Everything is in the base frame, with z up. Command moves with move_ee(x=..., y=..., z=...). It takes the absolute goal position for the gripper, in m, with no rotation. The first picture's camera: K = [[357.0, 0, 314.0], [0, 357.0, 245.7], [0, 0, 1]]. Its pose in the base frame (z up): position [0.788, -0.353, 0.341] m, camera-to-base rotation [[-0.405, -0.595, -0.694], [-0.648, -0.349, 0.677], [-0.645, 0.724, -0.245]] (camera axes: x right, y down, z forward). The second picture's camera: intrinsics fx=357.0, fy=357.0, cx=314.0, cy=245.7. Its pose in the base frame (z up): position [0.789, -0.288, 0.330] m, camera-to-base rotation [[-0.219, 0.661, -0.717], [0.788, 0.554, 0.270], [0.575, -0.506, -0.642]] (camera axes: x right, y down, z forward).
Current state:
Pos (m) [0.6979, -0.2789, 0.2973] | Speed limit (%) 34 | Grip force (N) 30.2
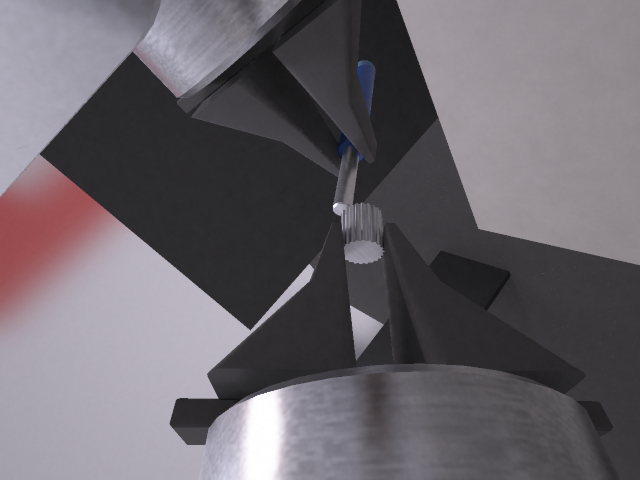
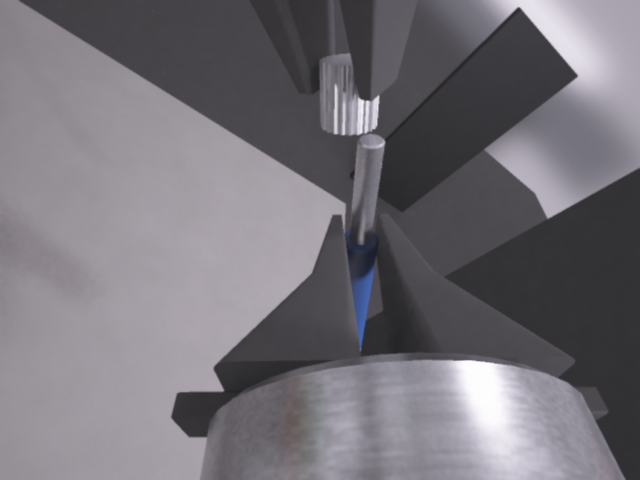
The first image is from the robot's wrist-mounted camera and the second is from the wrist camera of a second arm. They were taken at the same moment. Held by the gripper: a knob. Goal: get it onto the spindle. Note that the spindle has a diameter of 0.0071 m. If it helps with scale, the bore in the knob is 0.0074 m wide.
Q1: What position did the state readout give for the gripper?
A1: [0.6979, -0.2789, 0.2973]
